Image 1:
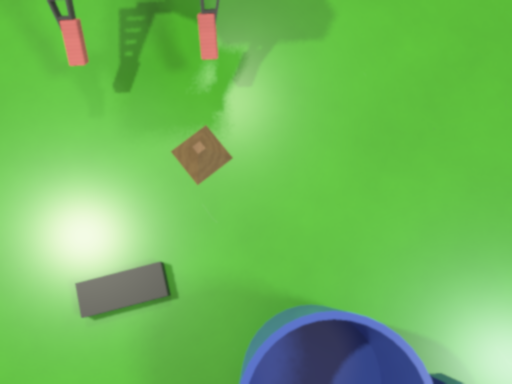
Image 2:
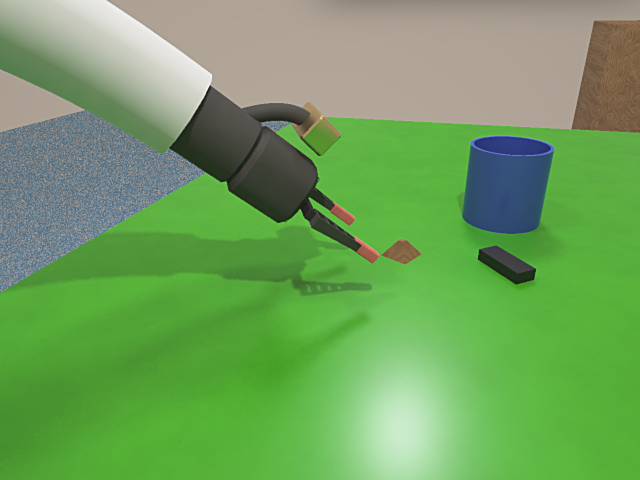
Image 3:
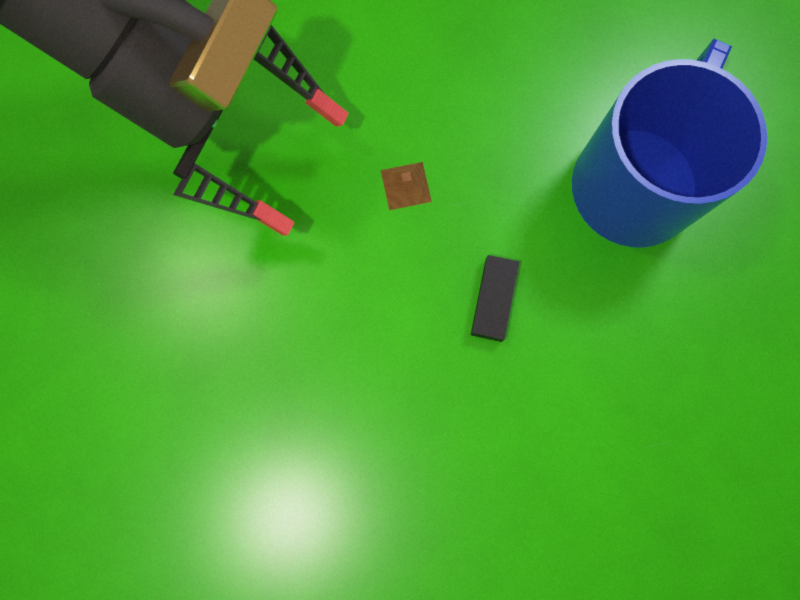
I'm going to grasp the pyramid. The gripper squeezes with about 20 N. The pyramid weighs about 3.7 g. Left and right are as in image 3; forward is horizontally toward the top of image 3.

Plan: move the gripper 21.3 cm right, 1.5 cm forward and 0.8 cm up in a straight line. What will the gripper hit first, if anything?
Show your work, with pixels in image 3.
Path of the gripper's tip: (315, 173) to (653, 146)
Height above the table: 3.8 cm to 4.6 cm
After 18.0 cm, a finger hits the mug at (625, 102).
Answer: The mug
